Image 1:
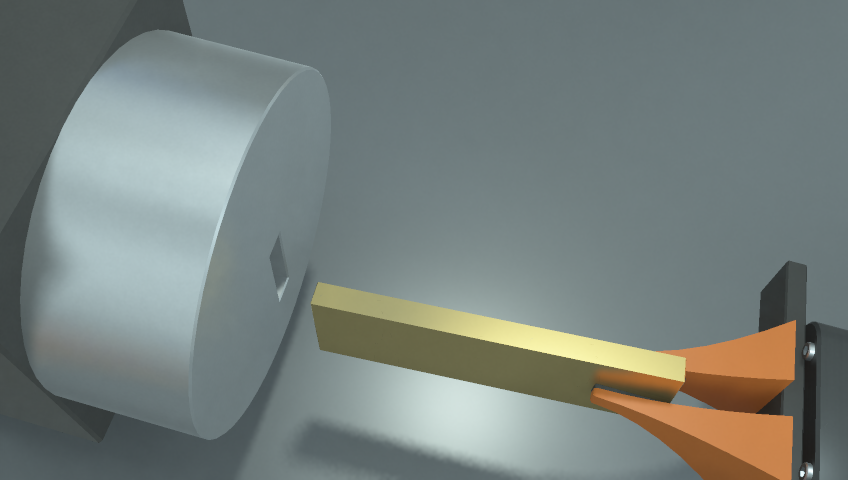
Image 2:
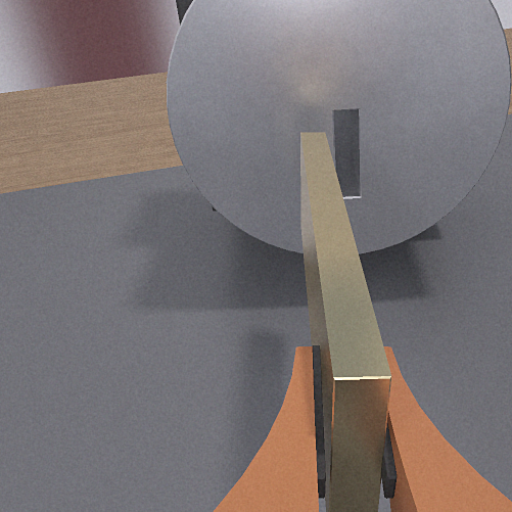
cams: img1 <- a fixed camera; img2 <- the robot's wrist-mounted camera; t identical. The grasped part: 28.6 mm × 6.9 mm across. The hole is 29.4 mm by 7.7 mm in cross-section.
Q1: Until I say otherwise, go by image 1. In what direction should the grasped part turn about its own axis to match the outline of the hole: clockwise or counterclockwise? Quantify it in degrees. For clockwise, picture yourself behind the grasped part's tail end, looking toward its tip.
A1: 4° counterclockwise

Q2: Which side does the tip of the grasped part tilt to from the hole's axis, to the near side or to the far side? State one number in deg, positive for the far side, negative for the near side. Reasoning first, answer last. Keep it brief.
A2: If it were straight, the grasped part would be seen about 80° from end-on
It's seen about 78° from end-on
Its tail end leans 80 - 78 = 2° to the near side, so its tip points to the far side
So: 2

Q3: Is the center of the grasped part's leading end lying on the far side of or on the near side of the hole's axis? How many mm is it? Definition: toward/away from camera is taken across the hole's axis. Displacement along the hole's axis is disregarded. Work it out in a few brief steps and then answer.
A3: Image 1: tip at (318, 317), hole at (279, 268)
Image 2: tip at (312, 179), hole at (347, 156)
Let g be the gap along the axis, d the offset away from image 1's camera, and s the offset downward in image 1
s ≈ 10.6 mm
In image 1 it looks 14.2 mm out along the axis: 0.97 g + 0.23 d = 14.2
In image 2 it looks 4.7 mm out along the axis: 0.39 g + 0.89 d + 0.22 s = 4.7
Solving: g = 15.6 mm, d = -4.2 mm
So: 4.2 mm to the near side

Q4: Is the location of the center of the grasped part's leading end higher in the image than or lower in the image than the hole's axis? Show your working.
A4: Tip at (318, 317), hole at (279, 268)
Gap along the axis ≈ 15.6 mm
Pushed straight in, it lands at (266, 302)
Its miss has a component of 37.1 px toward the bottom of the picture
Scale that way ≈ 3.49 px/mm
Offset = 37.1 / 3.49 = 10.6 mm
So: lower

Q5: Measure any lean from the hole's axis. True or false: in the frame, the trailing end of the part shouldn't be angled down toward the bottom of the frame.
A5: False

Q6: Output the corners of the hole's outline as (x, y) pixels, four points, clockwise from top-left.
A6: (279, 232), (288, 278), (280, 300), (270, 256)

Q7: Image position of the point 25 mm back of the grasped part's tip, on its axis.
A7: (404, 335)

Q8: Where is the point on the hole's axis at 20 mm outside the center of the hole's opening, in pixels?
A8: (345, 286)

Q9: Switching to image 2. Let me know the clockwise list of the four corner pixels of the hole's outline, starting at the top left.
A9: (333, 111), (359, 109), (360, 196), (337, 198)

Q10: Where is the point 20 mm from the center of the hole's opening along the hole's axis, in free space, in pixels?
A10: (352, 183)

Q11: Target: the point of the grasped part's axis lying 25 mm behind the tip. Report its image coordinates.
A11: (318, 216)

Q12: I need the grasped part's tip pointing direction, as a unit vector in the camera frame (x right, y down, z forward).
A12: [-0.04, -0.46, 0.89]

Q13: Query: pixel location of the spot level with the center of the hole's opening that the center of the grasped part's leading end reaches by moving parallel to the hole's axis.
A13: (311, 158)
